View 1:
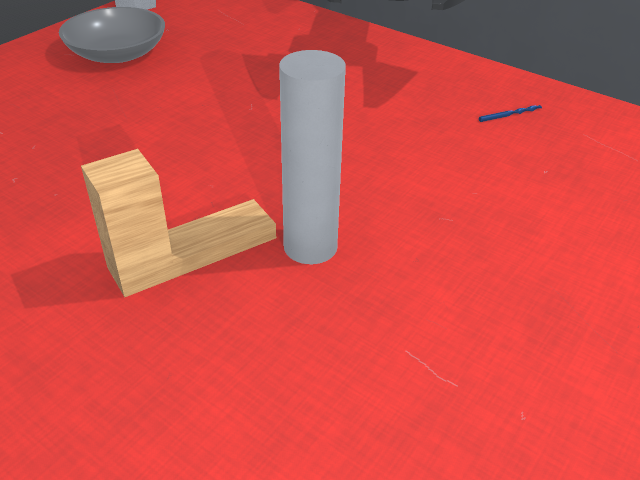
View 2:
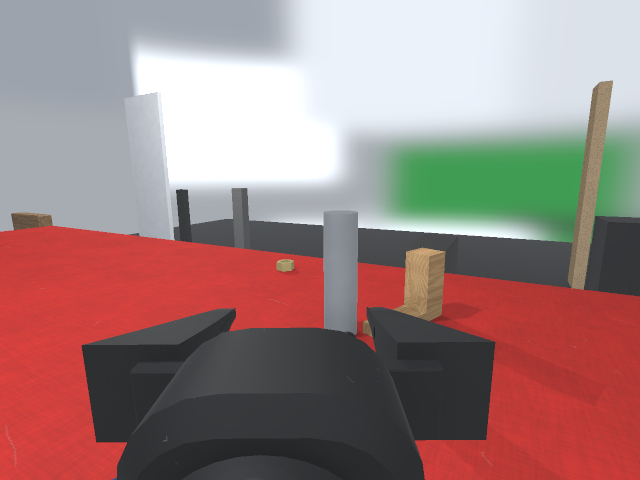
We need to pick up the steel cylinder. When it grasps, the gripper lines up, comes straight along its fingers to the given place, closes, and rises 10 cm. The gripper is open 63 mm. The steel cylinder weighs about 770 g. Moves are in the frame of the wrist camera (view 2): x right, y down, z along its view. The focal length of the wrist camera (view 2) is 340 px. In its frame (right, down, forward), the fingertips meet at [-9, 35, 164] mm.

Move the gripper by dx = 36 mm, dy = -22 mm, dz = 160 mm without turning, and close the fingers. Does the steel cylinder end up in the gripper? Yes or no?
Yes

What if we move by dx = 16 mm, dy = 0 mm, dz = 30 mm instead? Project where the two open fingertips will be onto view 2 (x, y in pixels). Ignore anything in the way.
[276, 301] and [387, 300]

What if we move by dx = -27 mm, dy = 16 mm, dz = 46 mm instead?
[210, 322] and [312, 321]

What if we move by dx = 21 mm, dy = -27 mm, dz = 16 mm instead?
[282, 254] and [401, 253]

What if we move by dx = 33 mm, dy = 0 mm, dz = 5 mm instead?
[304, 310] and [431, 309]
